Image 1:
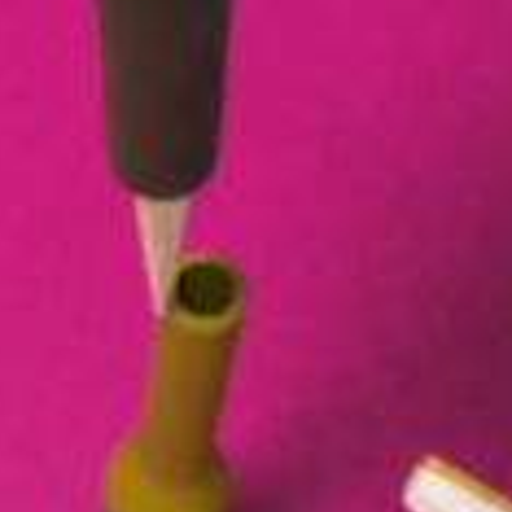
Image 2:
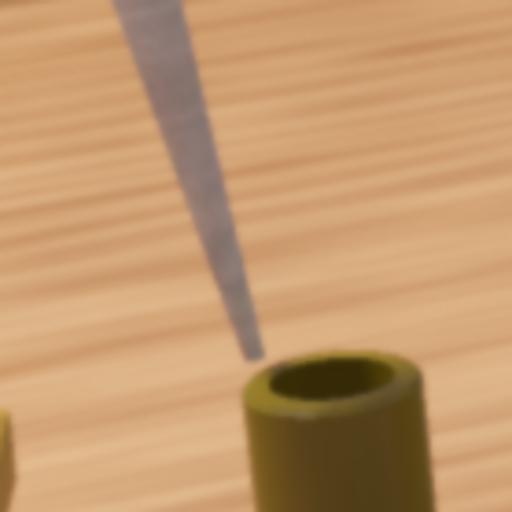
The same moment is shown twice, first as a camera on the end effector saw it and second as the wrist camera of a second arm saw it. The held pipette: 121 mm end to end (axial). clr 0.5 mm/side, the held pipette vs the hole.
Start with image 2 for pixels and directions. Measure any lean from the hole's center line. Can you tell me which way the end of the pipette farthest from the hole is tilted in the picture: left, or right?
Left
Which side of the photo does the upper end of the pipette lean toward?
The left.
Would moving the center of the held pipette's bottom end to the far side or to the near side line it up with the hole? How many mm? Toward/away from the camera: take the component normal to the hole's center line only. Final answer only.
5 mm to the near side
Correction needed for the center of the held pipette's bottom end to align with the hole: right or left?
right
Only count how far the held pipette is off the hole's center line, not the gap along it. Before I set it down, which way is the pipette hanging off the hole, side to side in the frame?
Left
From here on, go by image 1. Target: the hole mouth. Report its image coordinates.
(204, 289)
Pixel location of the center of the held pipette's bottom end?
(160, 309)
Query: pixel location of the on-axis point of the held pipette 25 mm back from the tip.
(161, 241)
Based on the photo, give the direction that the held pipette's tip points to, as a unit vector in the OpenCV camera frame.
[0.00, 0.54, 0.84]
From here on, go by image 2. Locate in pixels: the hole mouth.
(331, 378)
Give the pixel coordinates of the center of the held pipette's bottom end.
(255, 359)
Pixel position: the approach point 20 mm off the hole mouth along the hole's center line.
(298, 75)
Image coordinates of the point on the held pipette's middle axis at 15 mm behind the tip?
(189, 142)
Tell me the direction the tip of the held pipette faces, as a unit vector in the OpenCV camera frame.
[0.24, 0.91, 0.33]
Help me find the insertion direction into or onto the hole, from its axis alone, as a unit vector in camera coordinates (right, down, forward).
[0.07, 0.94, 0.34]
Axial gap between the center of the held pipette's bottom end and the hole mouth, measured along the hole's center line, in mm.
0 mm
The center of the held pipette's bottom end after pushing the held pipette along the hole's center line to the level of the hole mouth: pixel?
(255, 363)
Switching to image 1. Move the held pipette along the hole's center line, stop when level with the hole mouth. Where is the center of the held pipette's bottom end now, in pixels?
(160, 310)
